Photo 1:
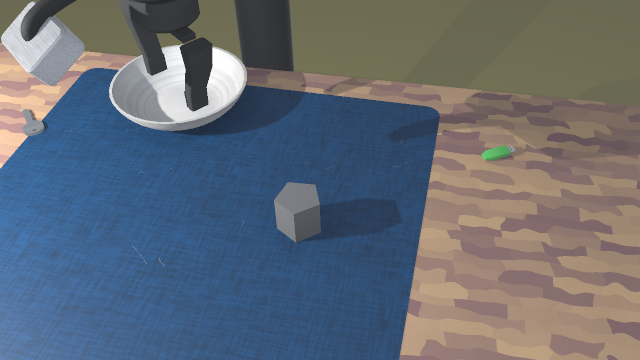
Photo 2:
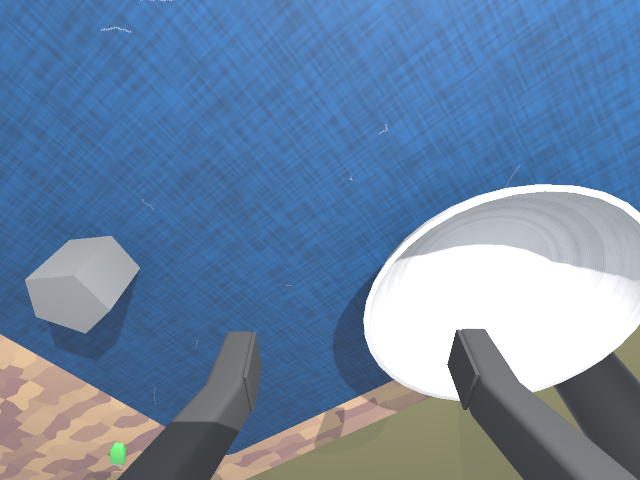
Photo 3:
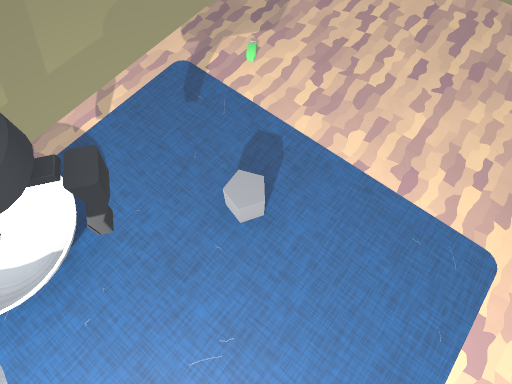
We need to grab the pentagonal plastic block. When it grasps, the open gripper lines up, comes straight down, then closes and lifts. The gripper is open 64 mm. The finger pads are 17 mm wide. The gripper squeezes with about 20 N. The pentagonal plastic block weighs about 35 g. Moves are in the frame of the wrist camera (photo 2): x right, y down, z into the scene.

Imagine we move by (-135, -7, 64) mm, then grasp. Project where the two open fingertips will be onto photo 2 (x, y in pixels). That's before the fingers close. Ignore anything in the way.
(17, 298) and (141, 296)

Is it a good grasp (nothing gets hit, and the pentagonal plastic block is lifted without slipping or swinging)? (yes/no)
yes
